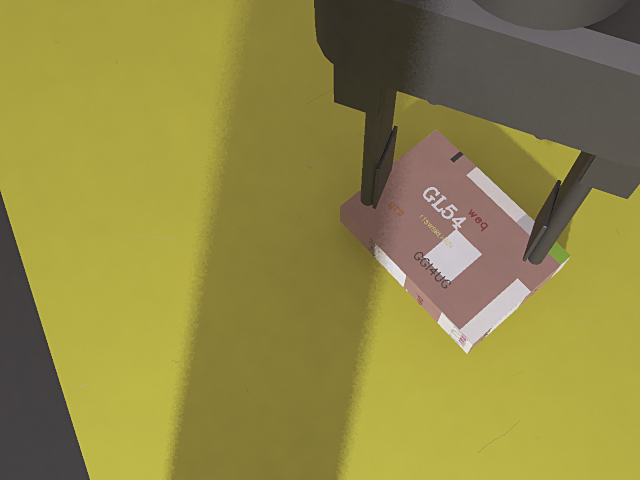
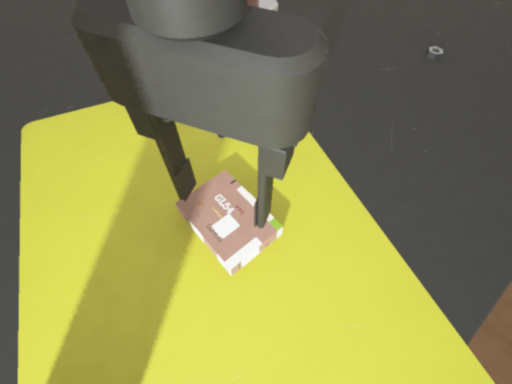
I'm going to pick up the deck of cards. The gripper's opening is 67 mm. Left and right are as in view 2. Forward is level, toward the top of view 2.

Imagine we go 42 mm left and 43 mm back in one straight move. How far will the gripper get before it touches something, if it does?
All the way
